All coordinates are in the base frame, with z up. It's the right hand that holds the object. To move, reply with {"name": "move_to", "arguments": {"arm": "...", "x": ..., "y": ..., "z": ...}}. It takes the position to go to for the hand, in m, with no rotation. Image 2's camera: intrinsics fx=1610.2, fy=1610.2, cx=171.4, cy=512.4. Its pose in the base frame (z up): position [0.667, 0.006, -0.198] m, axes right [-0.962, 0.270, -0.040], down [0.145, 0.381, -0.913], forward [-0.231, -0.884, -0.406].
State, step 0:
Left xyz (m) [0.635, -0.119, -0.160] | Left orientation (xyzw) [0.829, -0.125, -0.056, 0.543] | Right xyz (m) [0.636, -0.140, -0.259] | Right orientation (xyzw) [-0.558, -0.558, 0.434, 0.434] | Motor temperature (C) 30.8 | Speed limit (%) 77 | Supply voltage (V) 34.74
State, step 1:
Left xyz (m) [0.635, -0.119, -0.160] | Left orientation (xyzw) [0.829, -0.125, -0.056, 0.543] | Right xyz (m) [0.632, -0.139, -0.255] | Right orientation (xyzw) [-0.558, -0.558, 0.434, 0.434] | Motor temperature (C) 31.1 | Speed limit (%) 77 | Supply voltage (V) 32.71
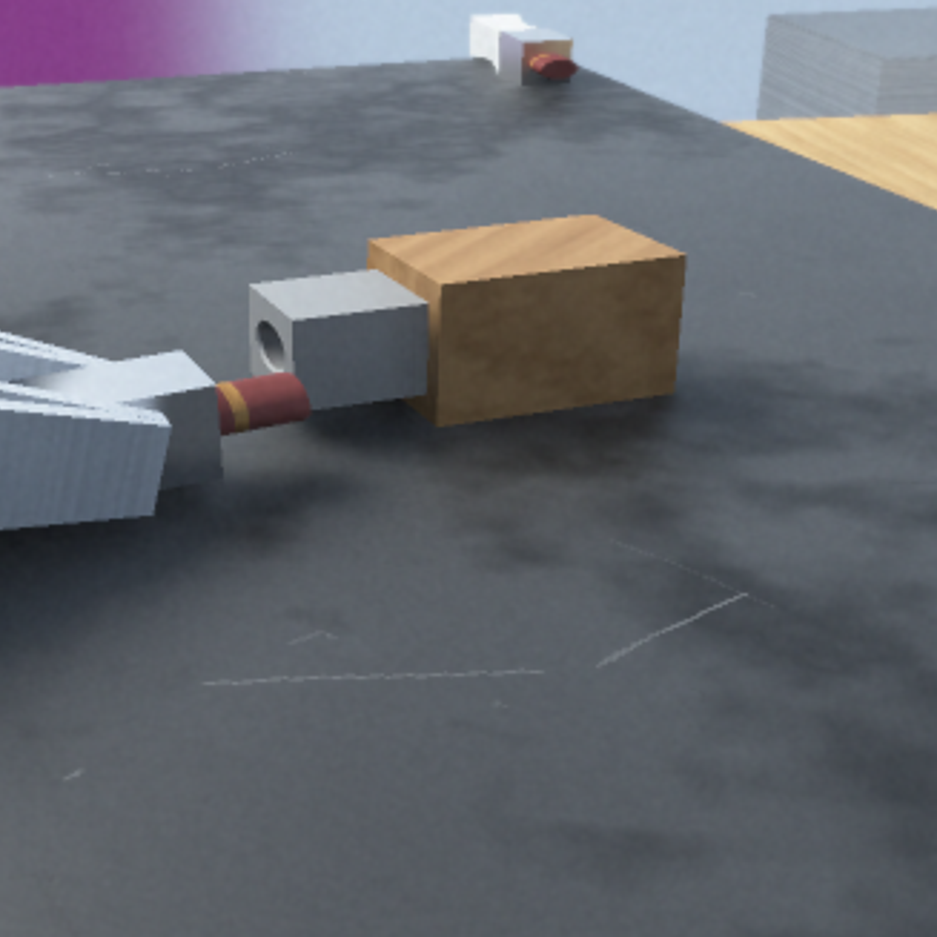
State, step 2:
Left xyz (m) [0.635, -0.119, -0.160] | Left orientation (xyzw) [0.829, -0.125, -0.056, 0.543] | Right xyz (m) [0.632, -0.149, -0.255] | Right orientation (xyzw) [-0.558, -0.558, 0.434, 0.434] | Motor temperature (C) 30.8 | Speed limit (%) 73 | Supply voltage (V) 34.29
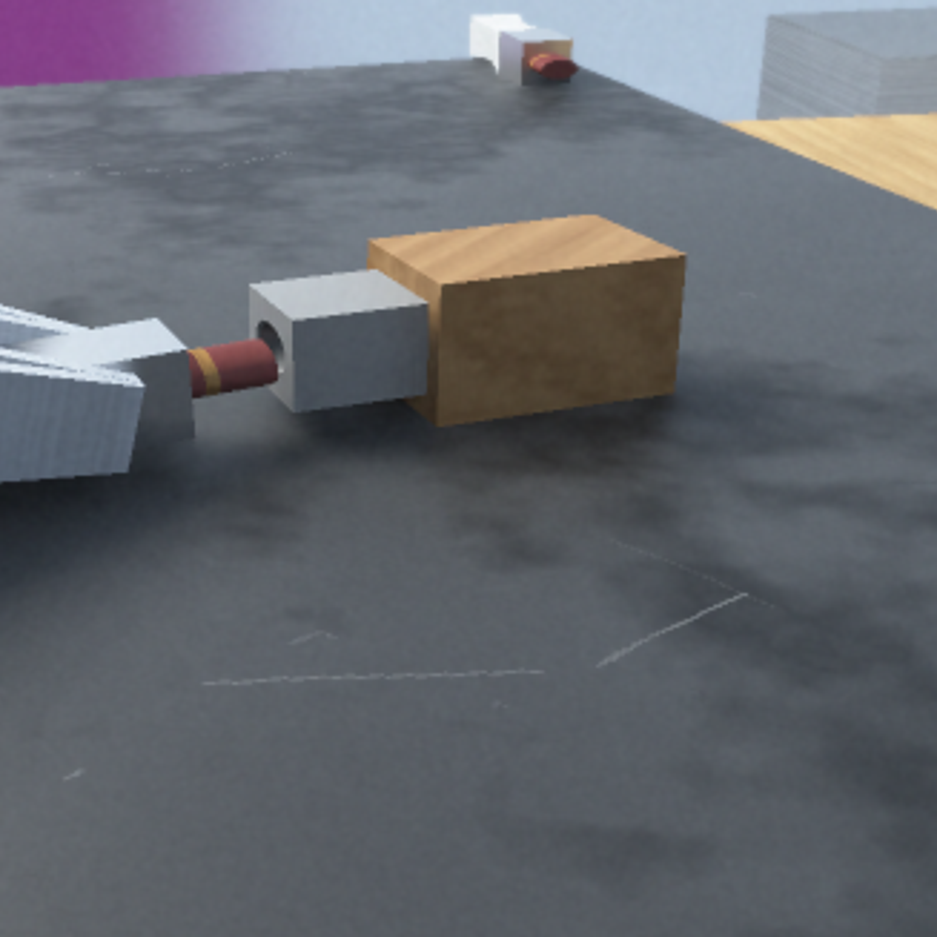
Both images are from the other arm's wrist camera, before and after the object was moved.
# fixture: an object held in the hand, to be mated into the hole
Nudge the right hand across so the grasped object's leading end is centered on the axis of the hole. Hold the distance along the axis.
{"name": "move_to", "arguments": {"arm": "right", "x": 0.632, "y": -0.154, "z": -0.255}}
